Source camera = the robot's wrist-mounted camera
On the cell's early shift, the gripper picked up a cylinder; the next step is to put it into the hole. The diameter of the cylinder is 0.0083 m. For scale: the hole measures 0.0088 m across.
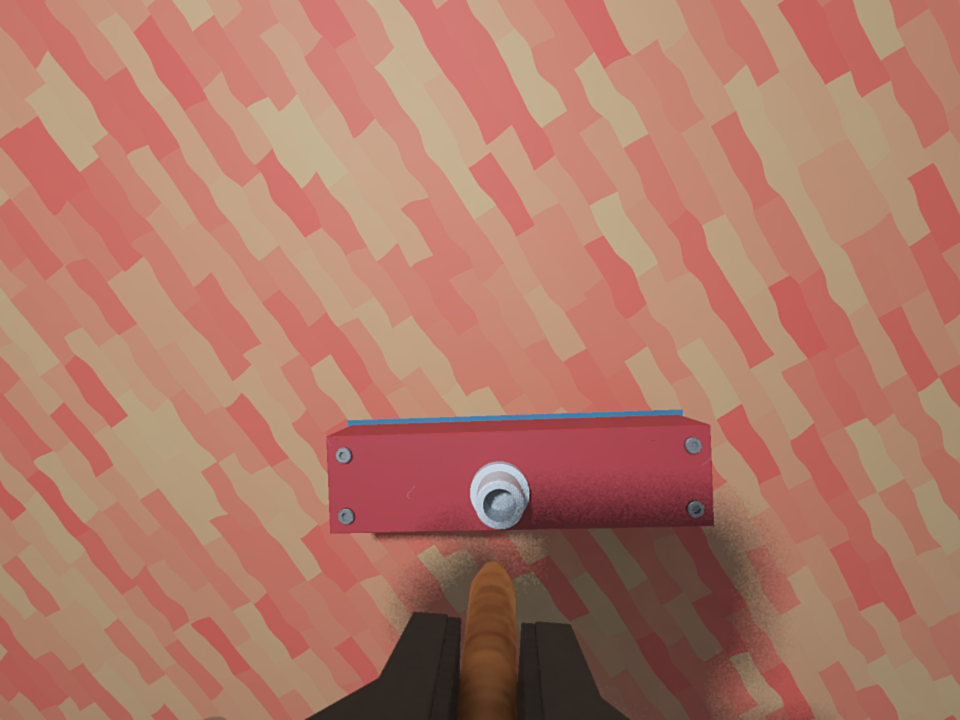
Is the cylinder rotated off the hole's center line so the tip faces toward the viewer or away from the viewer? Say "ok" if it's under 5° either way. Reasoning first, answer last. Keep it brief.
If it were straight, the cylinder would be seen about 26° from end-on
It's seen about 37° from end-on
Its rear end leans 37 - 26 = 11° away from the viewer, so its tip points toward the viewer
Answer: Toward
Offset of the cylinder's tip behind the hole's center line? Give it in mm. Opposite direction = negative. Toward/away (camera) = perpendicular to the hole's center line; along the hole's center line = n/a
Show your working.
Tip at [493, 572], hole at [499, 505]
Gap along the axis ≈ 28.3 mm
Pushed straight in, it lands at [495, 518]
Its miss has a component of 13.2 px away from the viewer
Scale that way ≈ 3.83 px/mm
Offset = 13.2 / 3.83 = 3.4 mm
Answer: +3.4
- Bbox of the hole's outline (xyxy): [482, 488, 516, 522]
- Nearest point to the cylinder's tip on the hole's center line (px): [499, 554]
